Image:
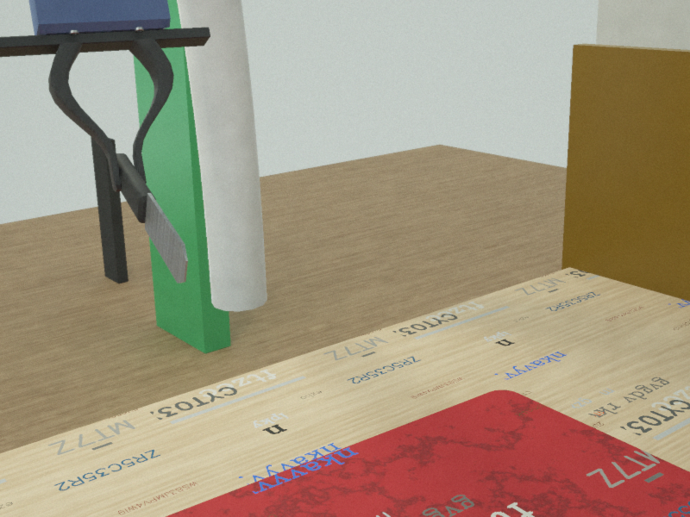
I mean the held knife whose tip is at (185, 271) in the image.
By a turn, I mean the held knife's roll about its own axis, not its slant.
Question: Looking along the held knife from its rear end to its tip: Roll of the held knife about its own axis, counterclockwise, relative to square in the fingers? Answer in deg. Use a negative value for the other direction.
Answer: 6.9

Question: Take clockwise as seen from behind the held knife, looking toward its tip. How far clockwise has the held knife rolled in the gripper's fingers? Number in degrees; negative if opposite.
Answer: -6.9

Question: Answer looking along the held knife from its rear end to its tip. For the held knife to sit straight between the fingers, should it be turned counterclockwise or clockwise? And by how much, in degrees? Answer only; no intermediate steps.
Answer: Clockwise, 6.9 degrees
